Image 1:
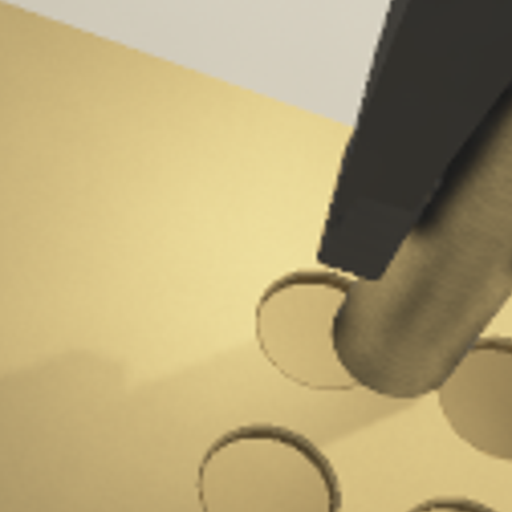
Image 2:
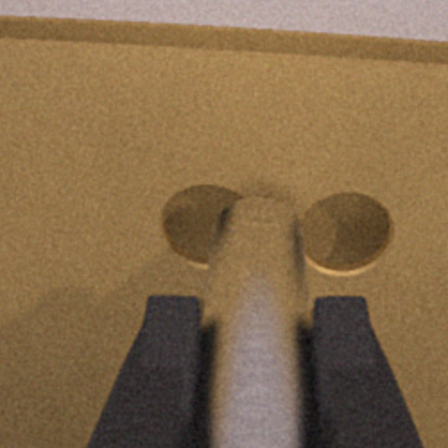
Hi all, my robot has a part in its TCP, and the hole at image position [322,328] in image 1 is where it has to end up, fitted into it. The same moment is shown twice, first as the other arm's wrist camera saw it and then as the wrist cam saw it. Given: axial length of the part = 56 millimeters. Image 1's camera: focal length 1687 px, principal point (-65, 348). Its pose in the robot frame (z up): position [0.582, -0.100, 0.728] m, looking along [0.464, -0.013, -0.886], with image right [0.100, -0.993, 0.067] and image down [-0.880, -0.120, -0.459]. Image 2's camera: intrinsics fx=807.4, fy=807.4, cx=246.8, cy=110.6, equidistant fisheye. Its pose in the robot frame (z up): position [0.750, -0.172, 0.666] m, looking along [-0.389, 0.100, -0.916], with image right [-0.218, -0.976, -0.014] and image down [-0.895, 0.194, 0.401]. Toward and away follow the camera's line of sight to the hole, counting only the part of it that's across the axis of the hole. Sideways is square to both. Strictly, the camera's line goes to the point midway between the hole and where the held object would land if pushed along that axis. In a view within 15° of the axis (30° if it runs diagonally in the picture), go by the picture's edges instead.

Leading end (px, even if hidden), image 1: (391, 345)
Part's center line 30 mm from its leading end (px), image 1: (480, 212)
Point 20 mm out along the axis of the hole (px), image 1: (372, 243)
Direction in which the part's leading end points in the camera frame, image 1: [-0.07, 0.46, 0.89]
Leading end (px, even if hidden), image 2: (257, 233)
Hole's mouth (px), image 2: (208, 228)
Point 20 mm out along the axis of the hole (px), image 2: (200, 301)
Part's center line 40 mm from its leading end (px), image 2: (256, 405)
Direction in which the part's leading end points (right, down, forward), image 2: [0.01, -0.40, 0.92]
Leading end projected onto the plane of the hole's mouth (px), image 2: (257, 229)
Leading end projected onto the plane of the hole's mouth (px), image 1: (388, 350)
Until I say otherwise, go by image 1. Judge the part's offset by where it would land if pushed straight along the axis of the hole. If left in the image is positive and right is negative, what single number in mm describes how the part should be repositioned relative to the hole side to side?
+7.9 mm
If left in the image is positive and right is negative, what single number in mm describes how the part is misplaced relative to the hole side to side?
-7.9 mm
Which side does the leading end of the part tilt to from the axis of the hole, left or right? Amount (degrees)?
0°
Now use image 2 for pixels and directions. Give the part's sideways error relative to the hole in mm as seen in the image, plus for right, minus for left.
+8.1 mm
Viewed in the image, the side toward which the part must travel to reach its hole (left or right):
Left
